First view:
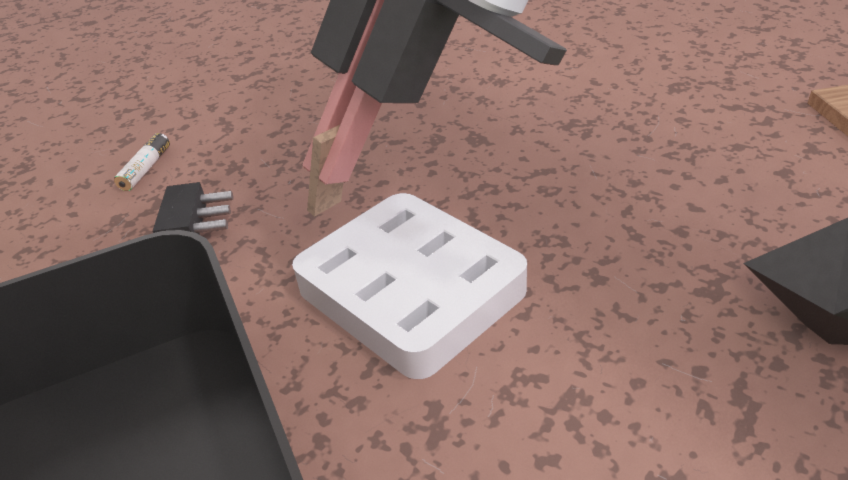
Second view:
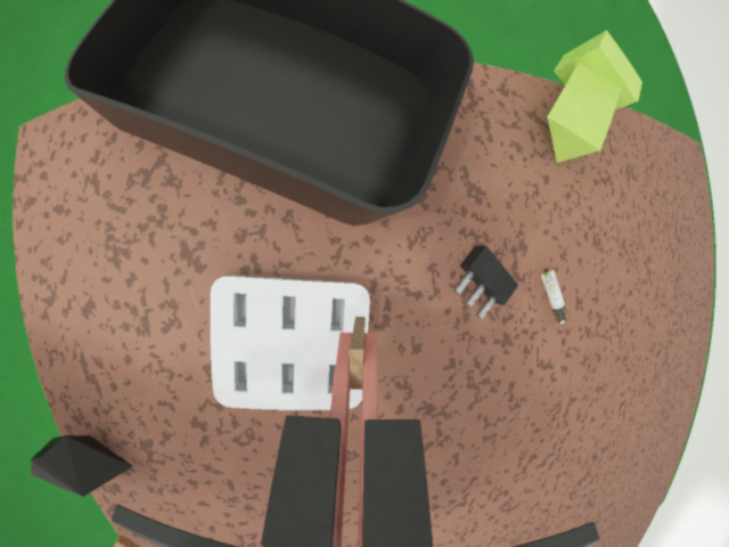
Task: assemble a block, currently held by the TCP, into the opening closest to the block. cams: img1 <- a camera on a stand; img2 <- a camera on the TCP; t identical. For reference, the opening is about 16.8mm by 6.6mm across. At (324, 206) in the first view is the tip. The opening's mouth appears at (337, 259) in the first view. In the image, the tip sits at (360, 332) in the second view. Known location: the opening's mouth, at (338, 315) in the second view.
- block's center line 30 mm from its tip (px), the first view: (330, 149)
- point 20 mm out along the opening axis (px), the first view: (329, 223)
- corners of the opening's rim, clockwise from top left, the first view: (316, 266), (347, 246), (357, 253), (326, 273)
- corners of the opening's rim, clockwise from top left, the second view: (332, 298), (345, 298), (343, 331), (330, 331)
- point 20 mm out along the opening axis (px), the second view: (345, 323)
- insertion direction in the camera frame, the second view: [-0.27, -0.04, 0.96]
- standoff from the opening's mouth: 23.7 mm
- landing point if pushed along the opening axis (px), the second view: (349, 321)
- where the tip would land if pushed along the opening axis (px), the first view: (333, 250)
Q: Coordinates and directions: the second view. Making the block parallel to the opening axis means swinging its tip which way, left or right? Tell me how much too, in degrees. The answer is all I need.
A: left, 15°
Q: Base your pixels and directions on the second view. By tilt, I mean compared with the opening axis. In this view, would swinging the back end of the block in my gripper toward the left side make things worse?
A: Yes
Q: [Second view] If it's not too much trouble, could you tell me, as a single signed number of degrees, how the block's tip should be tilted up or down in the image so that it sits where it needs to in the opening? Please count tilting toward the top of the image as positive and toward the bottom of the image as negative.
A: -6°
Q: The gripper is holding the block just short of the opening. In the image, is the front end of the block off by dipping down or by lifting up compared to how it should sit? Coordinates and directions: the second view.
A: up
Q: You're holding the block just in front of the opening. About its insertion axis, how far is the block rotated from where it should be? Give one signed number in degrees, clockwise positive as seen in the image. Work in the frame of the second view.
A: -4°
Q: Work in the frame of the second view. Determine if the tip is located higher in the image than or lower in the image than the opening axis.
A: lower
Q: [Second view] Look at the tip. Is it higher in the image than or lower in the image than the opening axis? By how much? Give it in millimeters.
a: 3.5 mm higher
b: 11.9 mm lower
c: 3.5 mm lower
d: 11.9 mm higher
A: c
